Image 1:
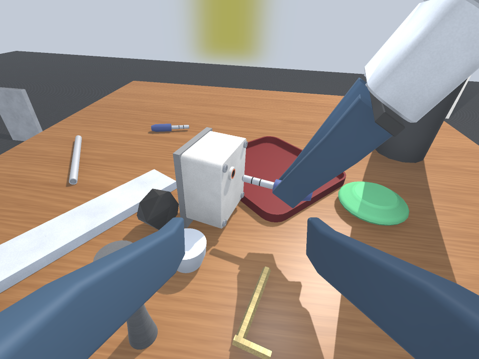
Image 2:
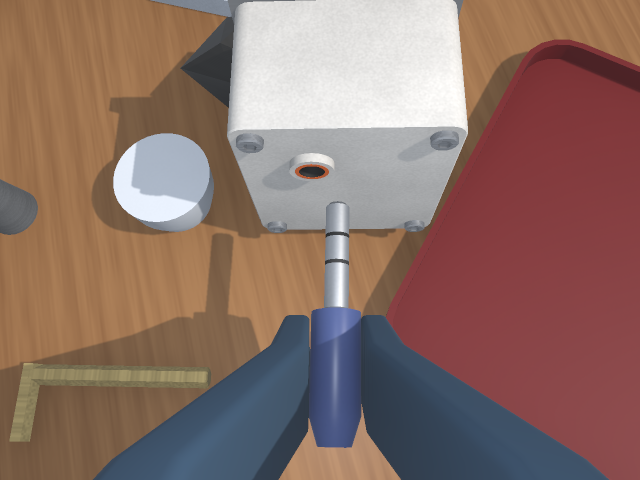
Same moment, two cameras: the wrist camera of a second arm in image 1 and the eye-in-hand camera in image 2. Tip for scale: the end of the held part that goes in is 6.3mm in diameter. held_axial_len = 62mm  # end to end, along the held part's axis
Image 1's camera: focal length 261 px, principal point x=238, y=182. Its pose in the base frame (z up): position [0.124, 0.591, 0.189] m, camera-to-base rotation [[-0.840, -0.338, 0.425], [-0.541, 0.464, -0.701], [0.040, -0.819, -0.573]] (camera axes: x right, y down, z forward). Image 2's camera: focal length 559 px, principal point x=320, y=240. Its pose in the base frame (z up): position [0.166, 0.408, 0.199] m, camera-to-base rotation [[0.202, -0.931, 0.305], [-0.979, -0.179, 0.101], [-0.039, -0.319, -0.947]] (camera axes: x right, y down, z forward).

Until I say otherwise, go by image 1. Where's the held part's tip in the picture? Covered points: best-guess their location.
x=242, y=177
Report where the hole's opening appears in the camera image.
x=233, y=173
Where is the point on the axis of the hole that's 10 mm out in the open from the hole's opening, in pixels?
x=243, y=176
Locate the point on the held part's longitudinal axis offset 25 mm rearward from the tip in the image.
x=269, y=184
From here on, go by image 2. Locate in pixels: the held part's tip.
x=337, y=204
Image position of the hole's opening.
x=311, y=171
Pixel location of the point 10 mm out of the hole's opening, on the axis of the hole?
x=311, y=206
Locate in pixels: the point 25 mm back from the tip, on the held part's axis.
x=336, y=293
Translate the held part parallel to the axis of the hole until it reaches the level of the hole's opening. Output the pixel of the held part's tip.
x=337, y=181
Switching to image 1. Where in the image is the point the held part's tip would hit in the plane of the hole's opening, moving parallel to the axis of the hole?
x=235, y=176
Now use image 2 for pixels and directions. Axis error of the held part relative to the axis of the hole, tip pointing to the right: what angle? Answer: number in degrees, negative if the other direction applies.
1
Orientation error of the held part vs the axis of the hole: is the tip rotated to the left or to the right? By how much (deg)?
1° right
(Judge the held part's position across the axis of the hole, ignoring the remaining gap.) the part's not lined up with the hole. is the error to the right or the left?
to the right
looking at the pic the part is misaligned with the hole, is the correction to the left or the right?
to the left
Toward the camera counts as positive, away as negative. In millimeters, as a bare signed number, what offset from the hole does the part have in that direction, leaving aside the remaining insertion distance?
-6.4
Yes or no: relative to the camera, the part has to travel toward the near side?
Yes
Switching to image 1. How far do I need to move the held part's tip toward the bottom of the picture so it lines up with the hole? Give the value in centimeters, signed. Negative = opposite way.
-0.15
